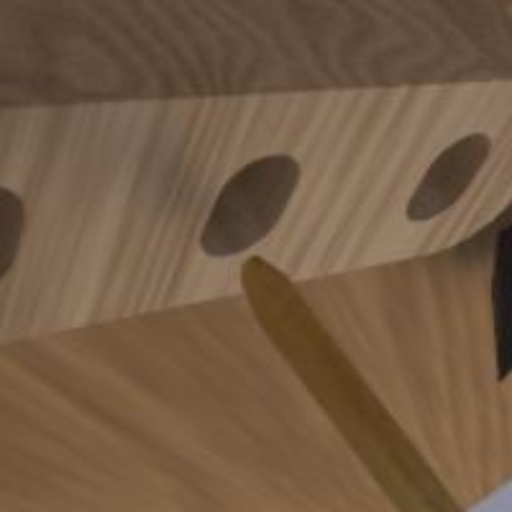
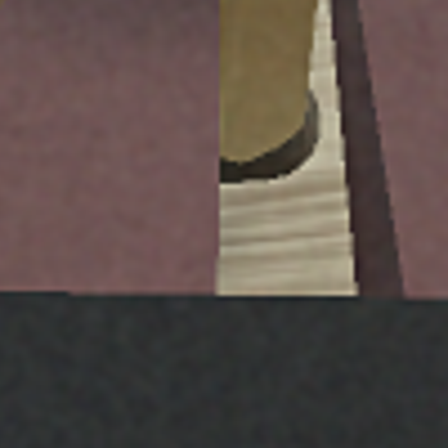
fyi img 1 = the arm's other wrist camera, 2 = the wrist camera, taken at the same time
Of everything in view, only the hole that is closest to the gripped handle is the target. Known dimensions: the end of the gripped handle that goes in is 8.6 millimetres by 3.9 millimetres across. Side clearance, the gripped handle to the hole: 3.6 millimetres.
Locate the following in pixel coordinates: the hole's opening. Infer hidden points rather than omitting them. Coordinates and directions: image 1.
(249, 207)

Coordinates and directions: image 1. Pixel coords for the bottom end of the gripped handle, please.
(250, 270)

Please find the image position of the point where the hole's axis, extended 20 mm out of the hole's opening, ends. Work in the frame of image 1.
(350, 345)

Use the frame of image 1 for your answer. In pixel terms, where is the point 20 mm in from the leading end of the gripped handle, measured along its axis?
(355, 411)

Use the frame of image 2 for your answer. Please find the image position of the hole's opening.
(234, 123)

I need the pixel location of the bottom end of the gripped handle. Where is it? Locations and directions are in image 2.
(256, 143)

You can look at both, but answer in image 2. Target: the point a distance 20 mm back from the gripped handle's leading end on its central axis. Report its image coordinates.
(261, 58)

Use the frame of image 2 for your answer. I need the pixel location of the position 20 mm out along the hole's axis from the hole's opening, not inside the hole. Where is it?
(237, 45)

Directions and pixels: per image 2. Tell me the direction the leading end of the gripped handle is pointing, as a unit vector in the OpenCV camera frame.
[0.01, 0.47, 0.89]

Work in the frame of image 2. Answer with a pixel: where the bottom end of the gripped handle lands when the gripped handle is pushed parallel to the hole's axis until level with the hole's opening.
(254, 168)

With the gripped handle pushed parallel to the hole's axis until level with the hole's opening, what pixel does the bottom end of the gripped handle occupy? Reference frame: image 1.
(214, 221)

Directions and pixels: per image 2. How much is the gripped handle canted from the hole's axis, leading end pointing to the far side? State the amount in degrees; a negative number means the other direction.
-1

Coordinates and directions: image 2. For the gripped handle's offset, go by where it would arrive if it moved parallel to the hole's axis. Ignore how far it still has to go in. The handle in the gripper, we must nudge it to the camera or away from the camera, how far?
Away from the camera, 4 mm.

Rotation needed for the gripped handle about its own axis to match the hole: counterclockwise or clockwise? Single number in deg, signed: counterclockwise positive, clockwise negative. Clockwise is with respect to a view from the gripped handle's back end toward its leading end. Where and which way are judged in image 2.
-21

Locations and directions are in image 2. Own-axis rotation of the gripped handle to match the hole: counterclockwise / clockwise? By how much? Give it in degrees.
21° clockwise

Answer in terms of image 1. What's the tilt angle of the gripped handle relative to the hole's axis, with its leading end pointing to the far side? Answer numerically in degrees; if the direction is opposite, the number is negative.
-1

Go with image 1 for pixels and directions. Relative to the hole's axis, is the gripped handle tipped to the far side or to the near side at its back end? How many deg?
1° to the far side

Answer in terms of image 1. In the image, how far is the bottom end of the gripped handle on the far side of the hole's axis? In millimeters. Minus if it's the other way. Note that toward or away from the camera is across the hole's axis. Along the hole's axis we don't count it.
-2

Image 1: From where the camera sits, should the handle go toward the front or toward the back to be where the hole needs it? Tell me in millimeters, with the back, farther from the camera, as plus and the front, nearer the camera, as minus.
+2 mm
